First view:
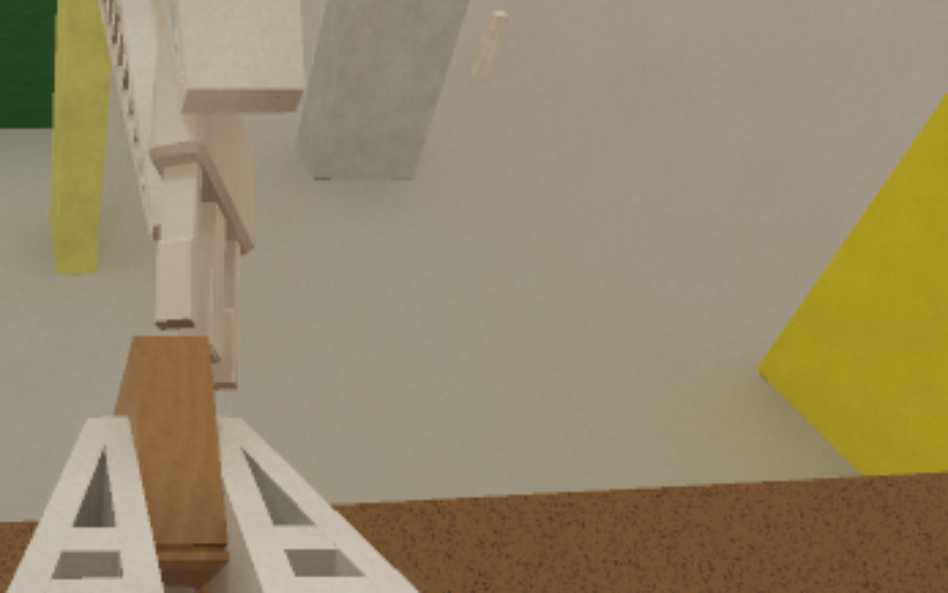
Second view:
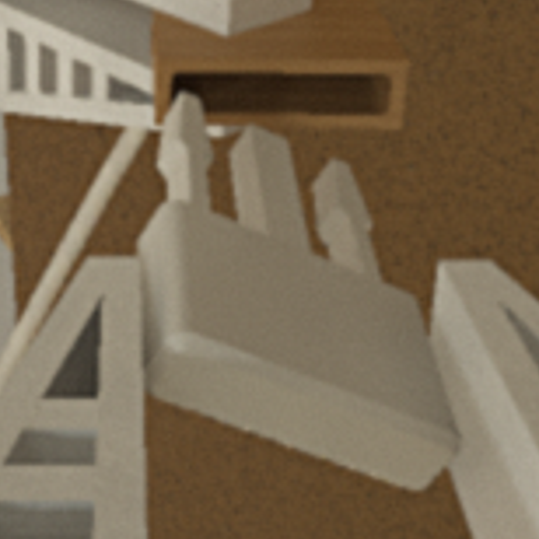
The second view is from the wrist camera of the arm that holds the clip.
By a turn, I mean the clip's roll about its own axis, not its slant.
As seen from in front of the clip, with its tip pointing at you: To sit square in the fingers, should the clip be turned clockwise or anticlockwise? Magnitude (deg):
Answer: 26° clockwise
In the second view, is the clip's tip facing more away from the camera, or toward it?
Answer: Away
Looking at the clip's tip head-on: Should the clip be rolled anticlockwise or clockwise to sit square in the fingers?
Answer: Clockwise
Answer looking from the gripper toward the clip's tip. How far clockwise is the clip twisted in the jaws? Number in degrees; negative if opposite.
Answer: 26
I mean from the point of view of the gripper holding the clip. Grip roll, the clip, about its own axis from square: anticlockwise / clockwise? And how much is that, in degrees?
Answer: 26° clockwise
